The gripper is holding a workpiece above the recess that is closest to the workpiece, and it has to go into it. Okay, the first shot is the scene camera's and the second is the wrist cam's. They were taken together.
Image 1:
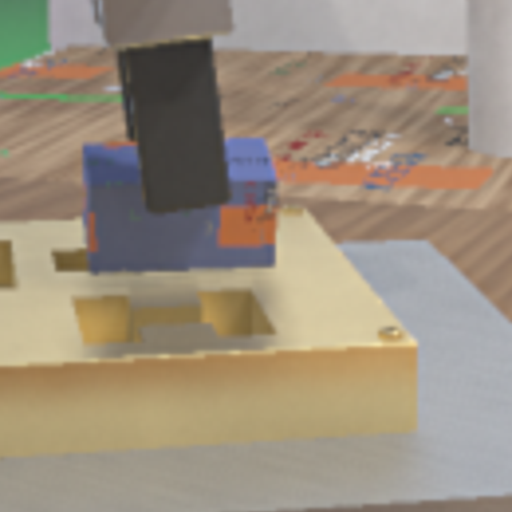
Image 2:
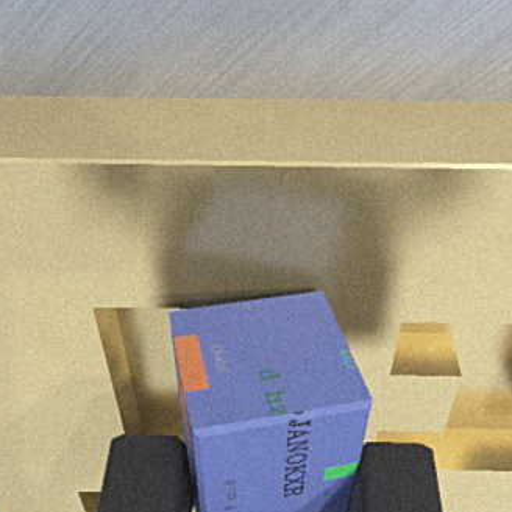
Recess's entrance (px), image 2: [181, 400]
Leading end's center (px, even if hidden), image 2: [246, 395]
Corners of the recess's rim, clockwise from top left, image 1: [50, 250], [230, 242], [244, 263], [56, 272]

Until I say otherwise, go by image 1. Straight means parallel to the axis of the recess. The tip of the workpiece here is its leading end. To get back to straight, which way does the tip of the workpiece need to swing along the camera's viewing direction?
Toward the camera

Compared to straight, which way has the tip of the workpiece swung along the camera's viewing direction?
Away from the camera
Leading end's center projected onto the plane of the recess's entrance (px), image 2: [247, 377]
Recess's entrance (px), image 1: [146, 256]
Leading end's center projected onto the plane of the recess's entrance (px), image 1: [178, 267]
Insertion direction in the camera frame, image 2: [0.03, -0.72, 0.69]

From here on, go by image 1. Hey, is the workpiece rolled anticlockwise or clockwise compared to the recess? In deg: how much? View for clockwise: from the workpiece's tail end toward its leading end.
1° clockwise

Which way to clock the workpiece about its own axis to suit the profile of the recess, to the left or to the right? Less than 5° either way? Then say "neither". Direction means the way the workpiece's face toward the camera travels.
neither
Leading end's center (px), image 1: [178, 249]
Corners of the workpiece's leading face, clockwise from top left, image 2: [173, 311], [315, 292], [300, 456], [192, 475]
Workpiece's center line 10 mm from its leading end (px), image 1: [178, 217]
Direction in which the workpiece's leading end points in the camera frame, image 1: [-0.04, 0.90, 0.43]

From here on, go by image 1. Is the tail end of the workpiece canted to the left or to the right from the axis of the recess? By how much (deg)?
1° right
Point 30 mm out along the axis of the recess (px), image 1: [143, 153]
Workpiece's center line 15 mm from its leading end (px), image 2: [263, 453]

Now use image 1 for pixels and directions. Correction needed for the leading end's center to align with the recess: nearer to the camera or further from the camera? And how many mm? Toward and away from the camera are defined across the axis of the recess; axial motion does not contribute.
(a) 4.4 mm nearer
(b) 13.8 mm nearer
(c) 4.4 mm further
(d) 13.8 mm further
d

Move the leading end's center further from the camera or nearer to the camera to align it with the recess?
Further
